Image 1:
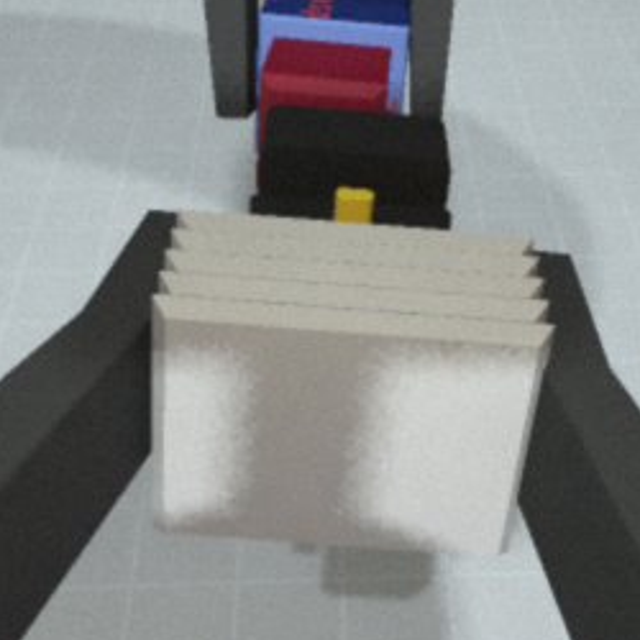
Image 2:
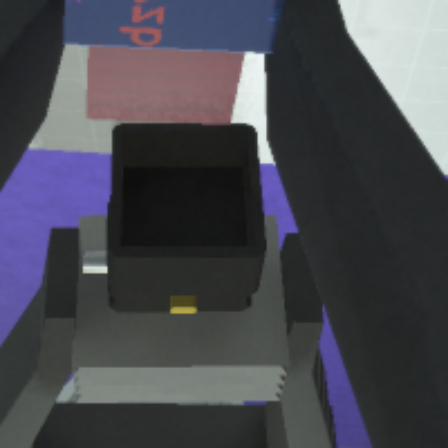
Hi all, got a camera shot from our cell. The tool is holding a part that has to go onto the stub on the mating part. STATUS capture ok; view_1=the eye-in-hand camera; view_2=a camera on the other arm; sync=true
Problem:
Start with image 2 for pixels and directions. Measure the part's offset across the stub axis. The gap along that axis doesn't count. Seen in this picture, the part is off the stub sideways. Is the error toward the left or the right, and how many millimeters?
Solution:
Toward the right, 7.1 mm

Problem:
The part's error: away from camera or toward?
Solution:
Toward the camera.

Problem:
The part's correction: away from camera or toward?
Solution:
Away from the camera.

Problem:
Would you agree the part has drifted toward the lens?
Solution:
Yes

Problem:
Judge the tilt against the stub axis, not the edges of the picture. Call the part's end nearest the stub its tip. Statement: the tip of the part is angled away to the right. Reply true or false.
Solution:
false
